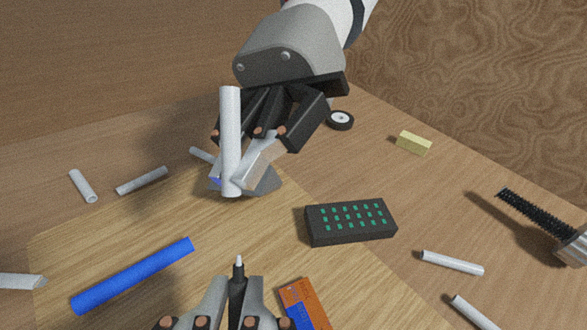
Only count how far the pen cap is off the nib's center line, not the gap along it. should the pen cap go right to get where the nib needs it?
yes
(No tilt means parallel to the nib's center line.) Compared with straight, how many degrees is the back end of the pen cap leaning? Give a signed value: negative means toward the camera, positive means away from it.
-4°
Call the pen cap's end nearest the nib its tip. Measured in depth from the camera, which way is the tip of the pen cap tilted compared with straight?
Away from the camera
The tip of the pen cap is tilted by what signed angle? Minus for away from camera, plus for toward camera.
-4°
